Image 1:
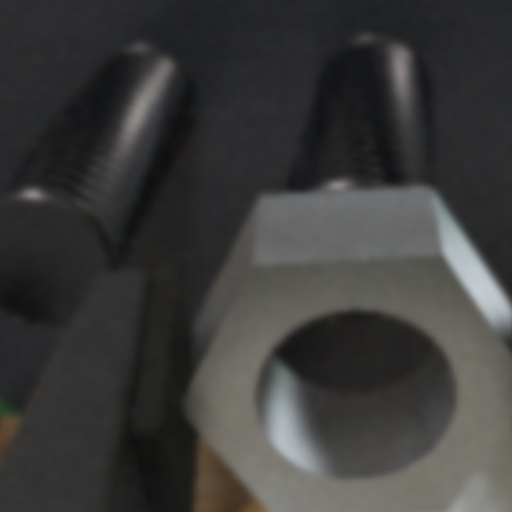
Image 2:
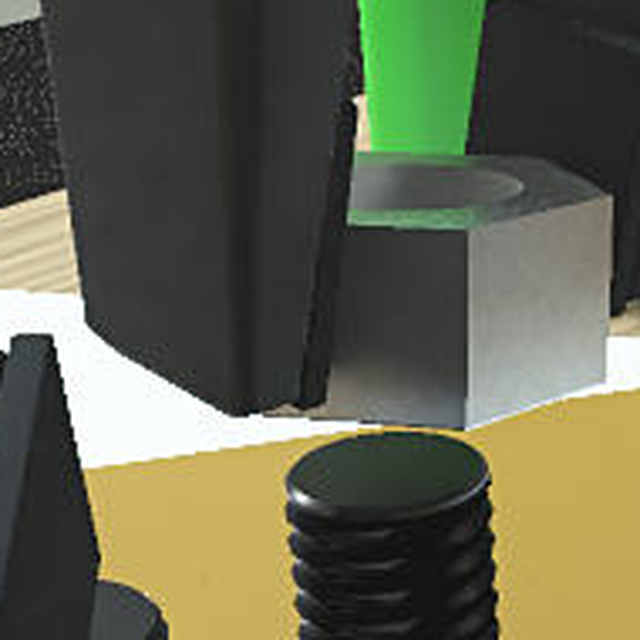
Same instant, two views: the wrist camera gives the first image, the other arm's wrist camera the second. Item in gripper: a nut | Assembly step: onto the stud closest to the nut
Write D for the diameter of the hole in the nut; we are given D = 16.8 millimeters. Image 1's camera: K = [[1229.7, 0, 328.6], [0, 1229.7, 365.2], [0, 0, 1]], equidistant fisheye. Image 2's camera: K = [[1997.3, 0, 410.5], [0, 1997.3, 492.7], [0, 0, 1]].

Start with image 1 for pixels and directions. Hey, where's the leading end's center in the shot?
(352, 317)

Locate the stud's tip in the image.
(351, 256)

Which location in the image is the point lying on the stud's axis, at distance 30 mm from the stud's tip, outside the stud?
(323, 433)

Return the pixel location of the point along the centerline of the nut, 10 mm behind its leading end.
(355, 375)

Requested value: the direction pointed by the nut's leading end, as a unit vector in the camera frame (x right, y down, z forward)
[-0.01, -0.53, 0.85]

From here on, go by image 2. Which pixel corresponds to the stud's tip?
(385, 467)

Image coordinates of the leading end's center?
(405, 371)

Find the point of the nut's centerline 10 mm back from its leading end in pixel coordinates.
(404, 236)

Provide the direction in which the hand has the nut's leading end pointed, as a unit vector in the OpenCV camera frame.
[0.01, 0.94, 0.34]

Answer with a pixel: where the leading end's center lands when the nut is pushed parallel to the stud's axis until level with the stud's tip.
(413, 471)

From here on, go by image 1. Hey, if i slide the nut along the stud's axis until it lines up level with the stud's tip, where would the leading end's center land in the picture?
(358, 277)

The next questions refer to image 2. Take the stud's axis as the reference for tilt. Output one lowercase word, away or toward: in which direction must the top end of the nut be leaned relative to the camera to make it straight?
toward

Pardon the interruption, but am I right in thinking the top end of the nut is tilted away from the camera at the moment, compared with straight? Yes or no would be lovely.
Yes

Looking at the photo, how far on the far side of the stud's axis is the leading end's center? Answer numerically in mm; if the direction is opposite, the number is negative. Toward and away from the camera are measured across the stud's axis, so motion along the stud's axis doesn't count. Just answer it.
-1.3

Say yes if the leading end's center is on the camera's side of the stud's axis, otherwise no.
Yes

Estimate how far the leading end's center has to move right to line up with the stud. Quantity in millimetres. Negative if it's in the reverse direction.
-2.0

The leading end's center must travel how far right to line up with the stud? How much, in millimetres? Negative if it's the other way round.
-2.0

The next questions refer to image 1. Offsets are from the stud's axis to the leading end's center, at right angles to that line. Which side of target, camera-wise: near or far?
Far.
